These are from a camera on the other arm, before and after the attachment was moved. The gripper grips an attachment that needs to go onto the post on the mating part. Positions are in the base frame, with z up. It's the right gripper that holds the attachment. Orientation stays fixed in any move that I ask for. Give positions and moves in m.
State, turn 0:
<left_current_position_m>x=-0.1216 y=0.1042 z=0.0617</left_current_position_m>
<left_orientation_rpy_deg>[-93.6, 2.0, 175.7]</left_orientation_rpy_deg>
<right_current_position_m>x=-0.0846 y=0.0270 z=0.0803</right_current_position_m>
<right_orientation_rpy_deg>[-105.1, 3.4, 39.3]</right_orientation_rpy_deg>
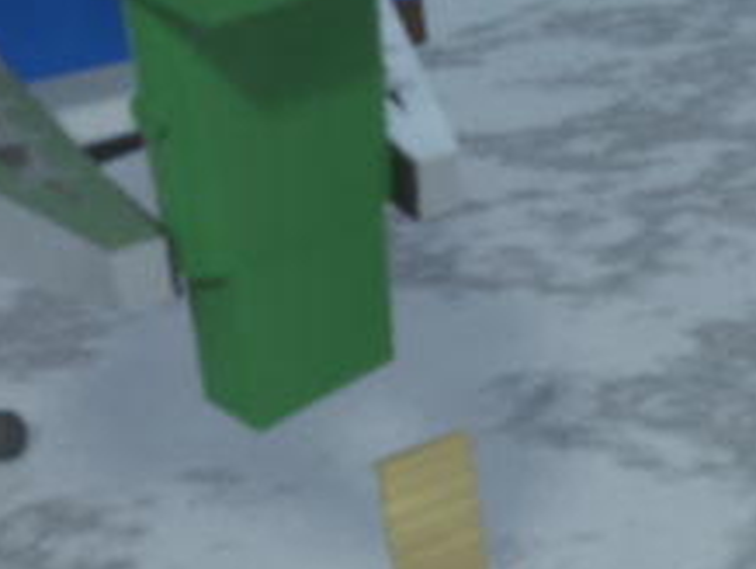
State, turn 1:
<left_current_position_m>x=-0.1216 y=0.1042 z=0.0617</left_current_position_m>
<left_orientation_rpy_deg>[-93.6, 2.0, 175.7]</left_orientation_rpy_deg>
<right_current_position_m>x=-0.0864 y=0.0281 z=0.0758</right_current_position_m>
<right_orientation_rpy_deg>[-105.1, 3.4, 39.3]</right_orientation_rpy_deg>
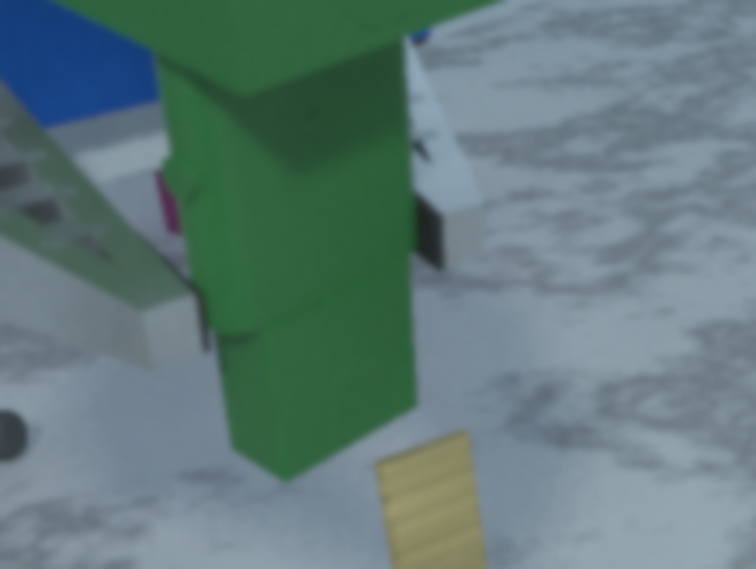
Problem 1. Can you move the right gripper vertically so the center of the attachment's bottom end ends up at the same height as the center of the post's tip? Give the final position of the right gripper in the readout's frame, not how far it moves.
x=-0.0864 y=0.0281 z=0.0716
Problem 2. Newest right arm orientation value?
[-105.1, 3.4, 39.3]
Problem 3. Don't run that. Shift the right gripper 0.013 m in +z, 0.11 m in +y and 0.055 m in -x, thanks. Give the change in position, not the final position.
x=-0.0550 y=0.1100 z=0.0130
